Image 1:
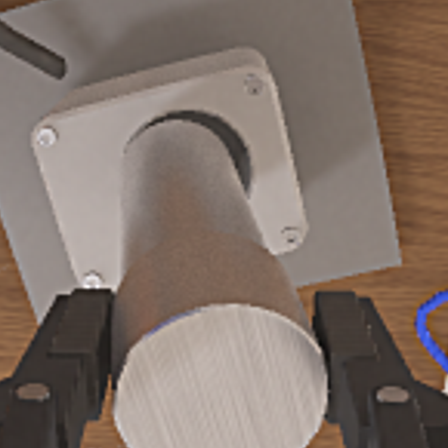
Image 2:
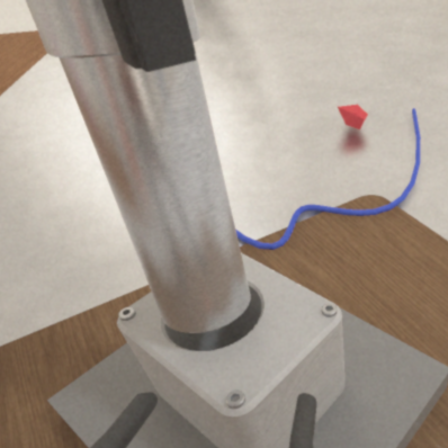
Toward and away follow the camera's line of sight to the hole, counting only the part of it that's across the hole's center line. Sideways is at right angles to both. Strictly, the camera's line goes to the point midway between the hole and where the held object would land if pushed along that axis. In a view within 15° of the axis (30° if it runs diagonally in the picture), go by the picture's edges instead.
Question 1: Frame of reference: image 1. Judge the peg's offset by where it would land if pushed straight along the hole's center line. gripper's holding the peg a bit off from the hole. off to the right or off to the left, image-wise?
to the left

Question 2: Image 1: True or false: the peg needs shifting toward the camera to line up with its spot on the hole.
False

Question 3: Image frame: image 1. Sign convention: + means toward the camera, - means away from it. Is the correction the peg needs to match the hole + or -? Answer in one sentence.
The correction is -.

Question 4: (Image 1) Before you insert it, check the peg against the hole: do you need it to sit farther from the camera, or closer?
Farther

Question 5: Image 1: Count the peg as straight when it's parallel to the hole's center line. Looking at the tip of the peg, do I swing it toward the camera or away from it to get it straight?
Away

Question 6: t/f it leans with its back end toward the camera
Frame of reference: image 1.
false

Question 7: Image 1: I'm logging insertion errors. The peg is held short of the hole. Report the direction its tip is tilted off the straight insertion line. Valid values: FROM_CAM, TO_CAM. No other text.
TO_CAM

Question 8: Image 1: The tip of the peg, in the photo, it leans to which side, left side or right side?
left

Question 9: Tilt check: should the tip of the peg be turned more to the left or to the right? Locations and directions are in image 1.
right
